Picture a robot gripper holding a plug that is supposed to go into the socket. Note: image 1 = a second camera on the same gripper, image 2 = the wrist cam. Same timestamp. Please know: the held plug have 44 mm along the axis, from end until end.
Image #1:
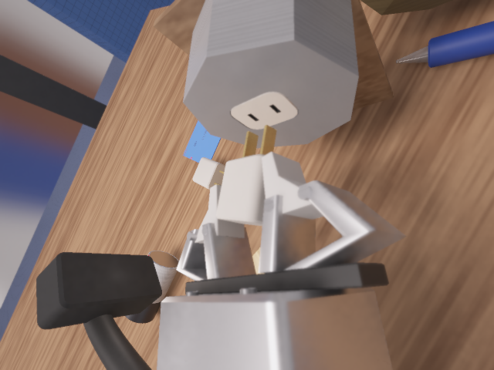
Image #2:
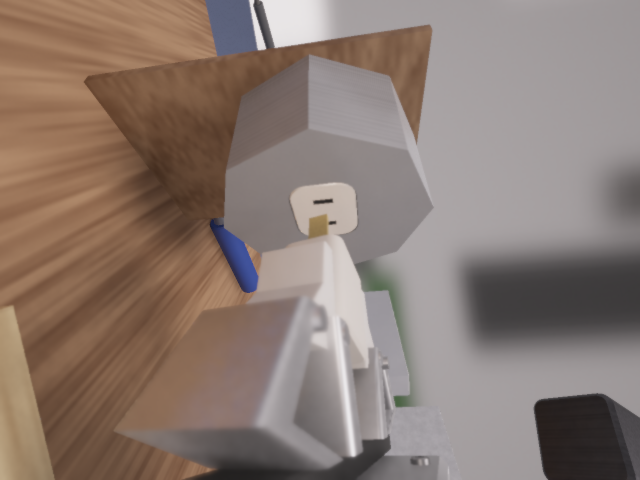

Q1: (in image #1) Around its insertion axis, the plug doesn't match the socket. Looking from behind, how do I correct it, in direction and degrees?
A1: Clockwise by 11.7°
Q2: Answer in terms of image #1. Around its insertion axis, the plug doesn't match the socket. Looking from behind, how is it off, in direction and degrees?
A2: Counter-clockwise by 11.7°
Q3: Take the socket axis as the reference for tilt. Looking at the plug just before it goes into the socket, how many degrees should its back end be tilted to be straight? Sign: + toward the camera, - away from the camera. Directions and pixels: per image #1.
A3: +5.7°
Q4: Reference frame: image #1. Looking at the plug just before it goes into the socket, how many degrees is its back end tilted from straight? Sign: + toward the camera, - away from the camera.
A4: -5.7°
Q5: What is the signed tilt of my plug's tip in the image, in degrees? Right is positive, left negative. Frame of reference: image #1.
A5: 7.3°
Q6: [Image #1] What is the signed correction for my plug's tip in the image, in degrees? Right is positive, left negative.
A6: -7.3°
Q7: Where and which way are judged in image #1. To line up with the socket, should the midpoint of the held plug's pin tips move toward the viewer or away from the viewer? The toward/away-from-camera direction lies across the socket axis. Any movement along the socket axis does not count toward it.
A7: Toward
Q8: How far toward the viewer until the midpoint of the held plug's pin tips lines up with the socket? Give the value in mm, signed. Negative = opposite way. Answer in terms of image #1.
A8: 1
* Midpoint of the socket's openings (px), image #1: (264, 113)
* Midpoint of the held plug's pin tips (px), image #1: (261, 130)
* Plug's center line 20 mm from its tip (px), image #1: (254, 170)
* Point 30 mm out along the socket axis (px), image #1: (262, 172)
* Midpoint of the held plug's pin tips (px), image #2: (324, 229)
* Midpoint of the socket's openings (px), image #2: (325, 213)
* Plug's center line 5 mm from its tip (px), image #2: (324, 239)
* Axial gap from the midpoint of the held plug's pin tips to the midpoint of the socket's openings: 9 mm
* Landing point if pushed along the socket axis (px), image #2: (324, 210)
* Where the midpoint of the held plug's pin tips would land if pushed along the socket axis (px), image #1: (262, 114)
